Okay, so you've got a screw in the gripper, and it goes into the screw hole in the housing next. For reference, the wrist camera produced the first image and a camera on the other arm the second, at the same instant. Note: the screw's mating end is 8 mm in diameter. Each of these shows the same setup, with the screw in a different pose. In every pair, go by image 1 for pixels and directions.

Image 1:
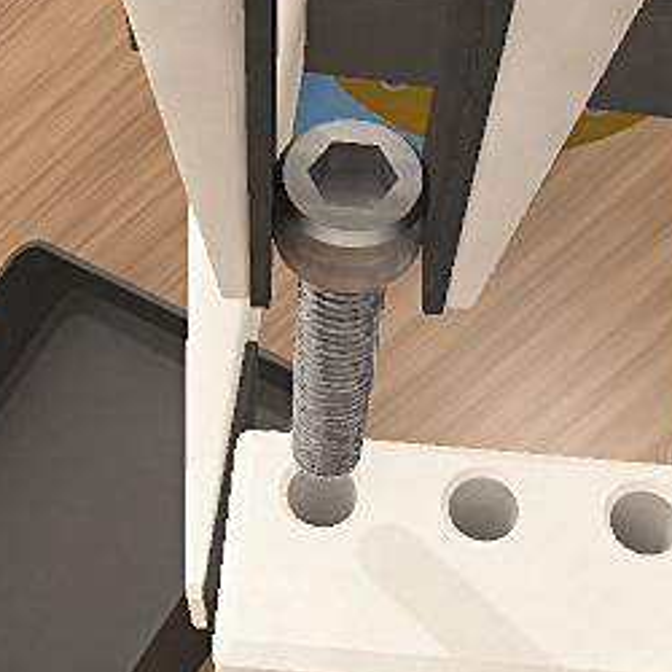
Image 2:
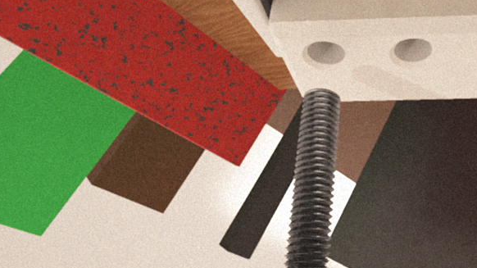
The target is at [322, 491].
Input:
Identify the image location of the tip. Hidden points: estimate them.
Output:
[326, 450]
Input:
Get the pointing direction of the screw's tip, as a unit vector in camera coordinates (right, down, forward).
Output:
[-0.03, 0.38, 0.92]
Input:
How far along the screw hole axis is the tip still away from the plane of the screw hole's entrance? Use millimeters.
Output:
10.5 mm

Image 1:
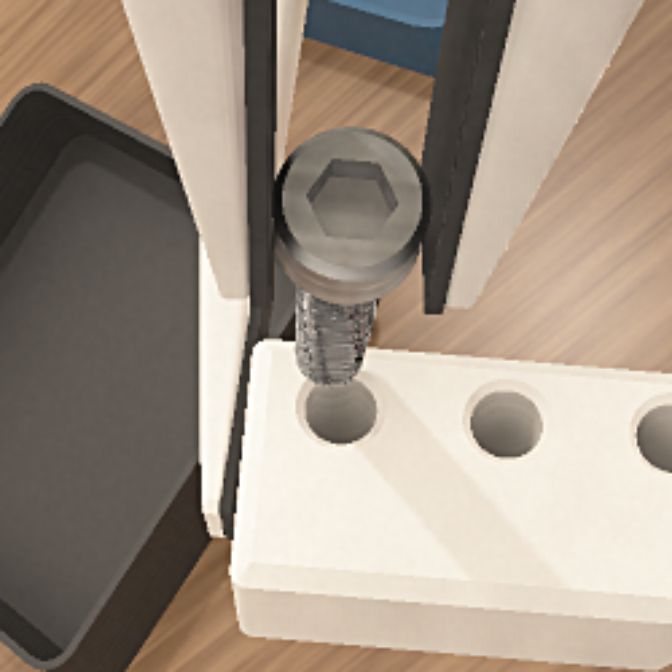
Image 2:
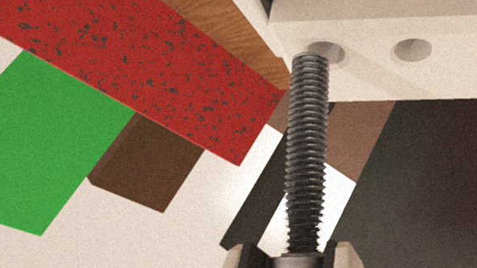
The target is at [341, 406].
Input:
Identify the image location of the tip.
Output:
[329, 354]
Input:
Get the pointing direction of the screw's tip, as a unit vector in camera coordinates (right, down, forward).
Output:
[-0.02, 0.09, 1.00]
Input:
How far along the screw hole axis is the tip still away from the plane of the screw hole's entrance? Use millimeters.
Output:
4.2 mm

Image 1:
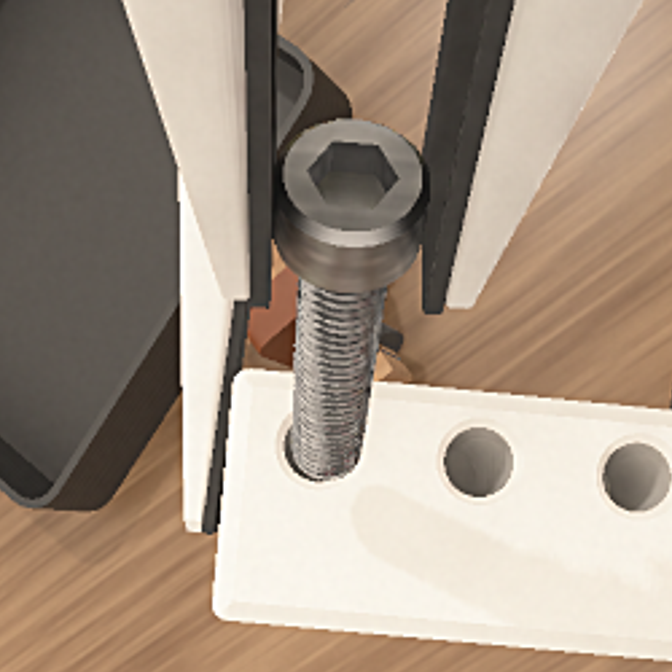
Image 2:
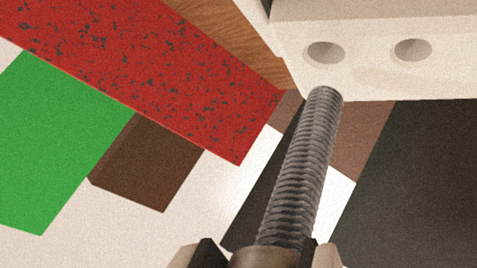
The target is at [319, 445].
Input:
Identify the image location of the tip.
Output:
[326, 450]
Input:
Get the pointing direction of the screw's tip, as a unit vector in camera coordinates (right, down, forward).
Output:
[-0.03, 0.38, 0.92]
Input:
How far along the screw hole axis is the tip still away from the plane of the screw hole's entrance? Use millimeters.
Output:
10.1 mm

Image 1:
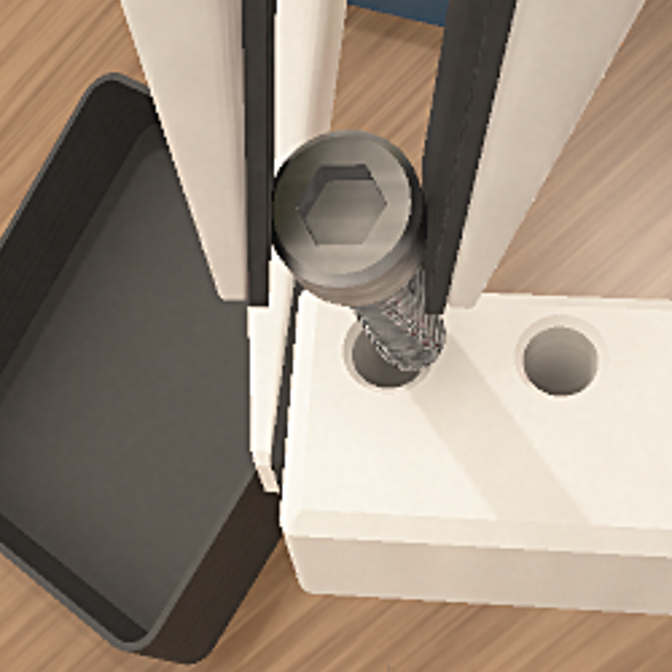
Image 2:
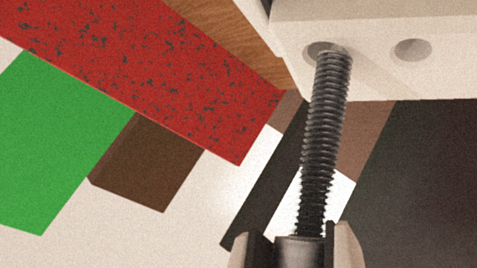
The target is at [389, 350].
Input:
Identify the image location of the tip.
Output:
[411, 337]
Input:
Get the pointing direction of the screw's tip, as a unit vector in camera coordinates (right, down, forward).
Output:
[0.20, 0.05, 0.98]
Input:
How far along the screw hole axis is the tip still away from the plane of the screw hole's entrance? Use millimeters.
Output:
1.0 mm

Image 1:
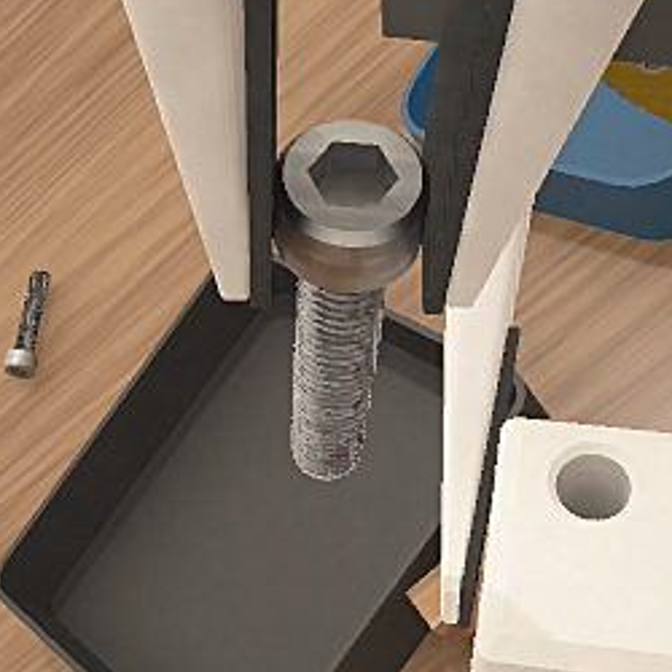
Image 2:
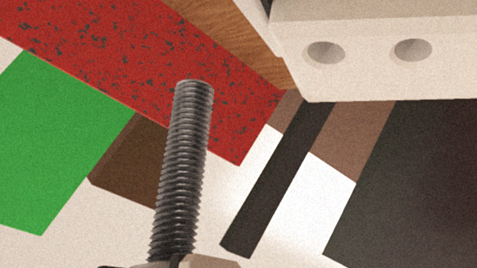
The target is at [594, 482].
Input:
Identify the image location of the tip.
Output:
[326, 450]
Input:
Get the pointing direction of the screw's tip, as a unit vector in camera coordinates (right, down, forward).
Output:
[-0.03, 0.38, 0.92]
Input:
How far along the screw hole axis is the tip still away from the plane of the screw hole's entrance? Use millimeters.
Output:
5.7 mm
